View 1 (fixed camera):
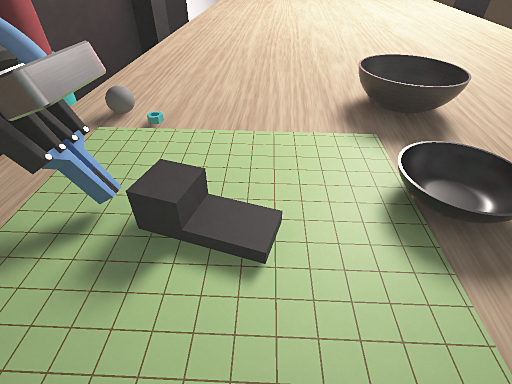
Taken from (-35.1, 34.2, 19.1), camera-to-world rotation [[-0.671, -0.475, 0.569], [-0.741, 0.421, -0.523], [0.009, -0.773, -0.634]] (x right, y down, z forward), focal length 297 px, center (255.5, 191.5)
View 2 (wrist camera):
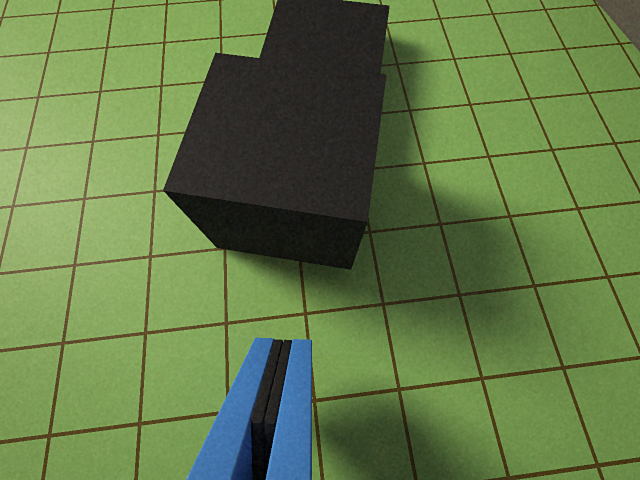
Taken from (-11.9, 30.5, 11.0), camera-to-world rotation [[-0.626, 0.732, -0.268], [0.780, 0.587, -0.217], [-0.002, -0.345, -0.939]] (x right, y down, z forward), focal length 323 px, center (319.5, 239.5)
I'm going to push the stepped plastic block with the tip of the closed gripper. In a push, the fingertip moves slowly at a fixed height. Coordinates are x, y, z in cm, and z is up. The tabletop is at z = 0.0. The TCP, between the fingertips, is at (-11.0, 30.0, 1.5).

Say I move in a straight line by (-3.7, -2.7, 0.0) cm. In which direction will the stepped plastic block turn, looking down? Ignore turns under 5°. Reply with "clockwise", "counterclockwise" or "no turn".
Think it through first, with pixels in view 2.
The push goes from (283, 372) to (296, 217).
In view 2, it goes mostly up.
The center of mass is at (302, 132).
The push's line passes through the center of mass.
Pushing up, through the center of mass, slides it with almost no turn.
Answer: no turn
